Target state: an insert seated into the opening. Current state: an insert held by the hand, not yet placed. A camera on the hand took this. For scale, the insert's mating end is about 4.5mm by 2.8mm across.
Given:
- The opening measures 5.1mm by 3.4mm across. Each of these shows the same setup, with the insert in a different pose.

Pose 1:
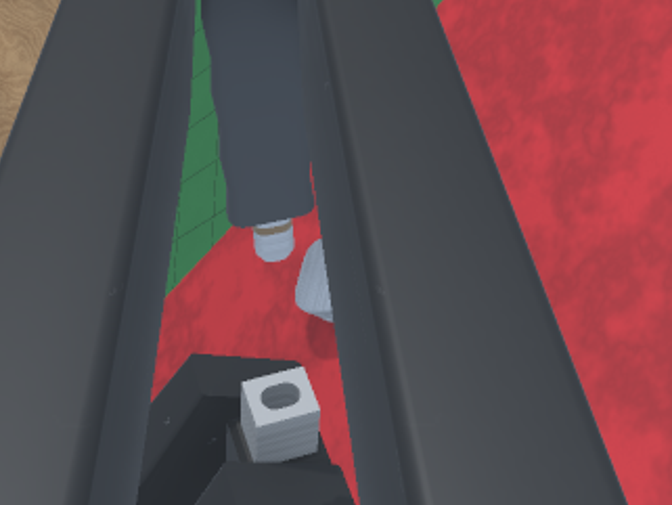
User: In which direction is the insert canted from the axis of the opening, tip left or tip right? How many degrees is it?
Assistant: Right, 5°
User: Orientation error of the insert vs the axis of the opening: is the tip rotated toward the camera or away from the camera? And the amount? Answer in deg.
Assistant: Away, 2°
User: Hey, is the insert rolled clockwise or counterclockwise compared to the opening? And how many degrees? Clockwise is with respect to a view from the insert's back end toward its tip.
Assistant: Clockwise, 6°
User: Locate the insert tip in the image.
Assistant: (275, 254)
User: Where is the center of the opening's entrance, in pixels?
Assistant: (280, 395)
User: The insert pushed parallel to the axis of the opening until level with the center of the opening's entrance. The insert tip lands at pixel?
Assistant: (269, 394)
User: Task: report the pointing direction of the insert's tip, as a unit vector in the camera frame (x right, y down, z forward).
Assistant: [0.07, 0.78, 0.63]

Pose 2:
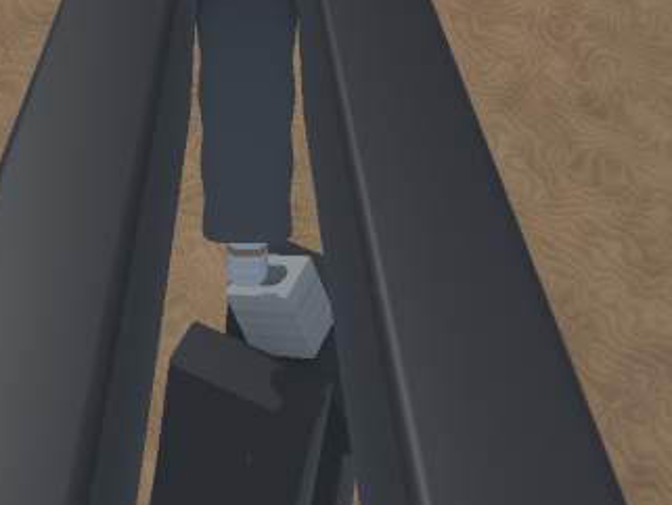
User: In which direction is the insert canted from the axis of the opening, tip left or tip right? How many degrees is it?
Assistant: Left, 16°
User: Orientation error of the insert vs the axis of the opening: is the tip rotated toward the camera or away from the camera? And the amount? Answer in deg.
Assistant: Away, 16°
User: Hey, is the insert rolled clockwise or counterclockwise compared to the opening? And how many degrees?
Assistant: Counterclockwise, 24°
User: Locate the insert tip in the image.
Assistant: (247, 280)
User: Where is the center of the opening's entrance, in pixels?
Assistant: (267, 275)
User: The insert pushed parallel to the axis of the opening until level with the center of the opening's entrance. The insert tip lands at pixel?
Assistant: (254, 296)
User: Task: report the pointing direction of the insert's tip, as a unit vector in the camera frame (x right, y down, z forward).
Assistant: [0.00, 0.83, 0.56]

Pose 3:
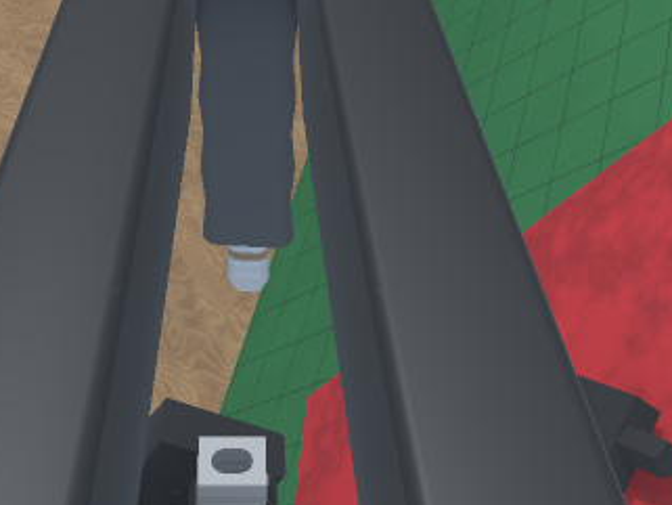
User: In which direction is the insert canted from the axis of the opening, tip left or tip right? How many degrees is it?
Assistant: 0°
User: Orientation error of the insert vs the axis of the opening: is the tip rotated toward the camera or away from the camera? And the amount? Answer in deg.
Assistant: Toward, 1°
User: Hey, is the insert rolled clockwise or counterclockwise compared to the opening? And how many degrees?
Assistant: Clockwise, 5°
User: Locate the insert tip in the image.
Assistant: (248, 284)
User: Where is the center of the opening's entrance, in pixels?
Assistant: (232, 460)
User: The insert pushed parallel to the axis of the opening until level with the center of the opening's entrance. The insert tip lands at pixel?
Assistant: (248, 445)
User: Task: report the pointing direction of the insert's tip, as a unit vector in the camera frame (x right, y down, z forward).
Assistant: [0.00, 0.83, 0.55]
